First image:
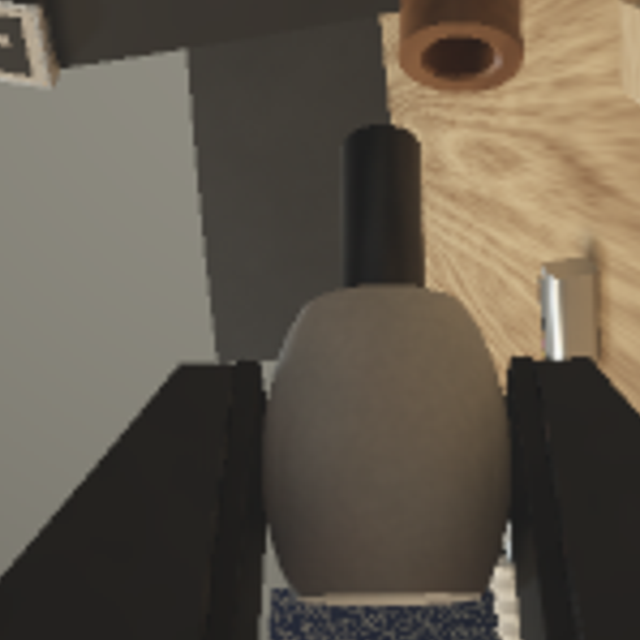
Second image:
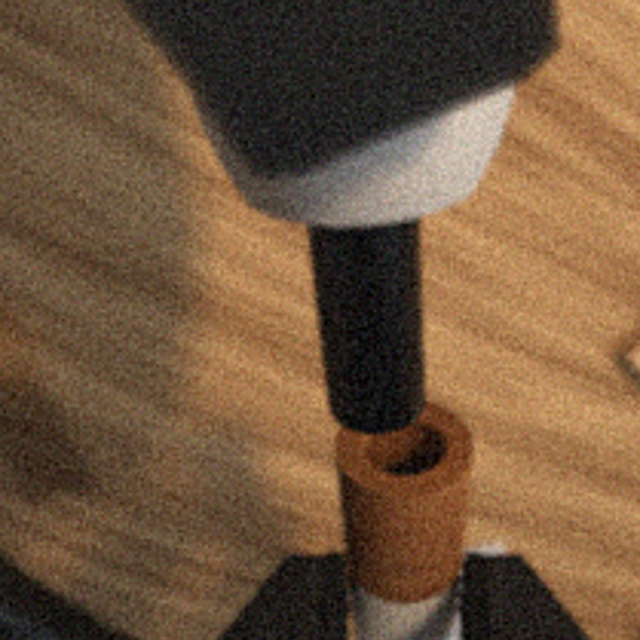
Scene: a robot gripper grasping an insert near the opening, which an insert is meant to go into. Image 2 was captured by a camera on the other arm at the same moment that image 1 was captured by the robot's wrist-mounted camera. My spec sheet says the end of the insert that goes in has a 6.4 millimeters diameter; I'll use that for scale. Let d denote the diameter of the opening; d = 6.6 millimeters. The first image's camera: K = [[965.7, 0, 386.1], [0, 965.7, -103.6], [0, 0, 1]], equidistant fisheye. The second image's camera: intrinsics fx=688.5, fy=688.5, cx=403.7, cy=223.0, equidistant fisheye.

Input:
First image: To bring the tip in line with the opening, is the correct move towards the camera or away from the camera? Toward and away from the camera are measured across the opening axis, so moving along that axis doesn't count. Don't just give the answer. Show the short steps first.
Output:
The first image: tip at (381, 143), opening at (460, 59)
The second image: tip at (377, 404), opening at (404, 443)
Let g be the gap along the axis, d the offset away from the first image's camera, and s the offset to the right in the first image
s ≈ -6.5 mm
In the first image it looks 7.0 mm out along the axis: 0.83 g + 0.56 d + 0.03 s = 7.0
In the second image it looks -1.7 mm across the axis (right is positive): 0.98 d - 0.18 s = -1.7
Solving: g = 10.6 mm, d = -2.9 mm
Answer: away

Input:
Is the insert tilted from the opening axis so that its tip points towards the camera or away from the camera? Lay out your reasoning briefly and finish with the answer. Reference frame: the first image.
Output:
If it were straight, the insert would be seen about 61° from end-on
It's seen about 59° from end-on
Its rear end leans 61 - 59 = 2° towards the camera, so its tip points away from the camera
Answer: away

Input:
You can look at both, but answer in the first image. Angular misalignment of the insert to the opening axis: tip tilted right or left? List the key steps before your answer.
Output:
Tip at (381, 143)
30 mm back along its center line: (387, 509)
If it were straight, that would be at (353, 510)
The difference has a component of 34.0 px right
At about 14.75 px/mm, that's 34.0 / 14.75 = 2.3 mm
Its rear end leans asin(2.3 / 30) = 4° that way, so its tip points left
Answer: left
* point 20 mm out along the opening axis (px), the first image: (455, 264)
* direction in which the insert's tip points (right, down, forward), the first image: [-0.02, -0.70, 0.71]
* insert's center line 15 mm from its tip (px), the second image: (360, 185)
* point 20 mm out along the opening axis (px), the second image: (404, 227)
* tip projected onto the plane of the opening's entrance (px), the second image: (380, 508)
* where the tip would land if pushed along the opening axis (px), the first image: (389, 38)

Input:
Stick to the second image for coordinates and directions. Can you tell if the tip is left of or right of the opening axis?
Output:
left
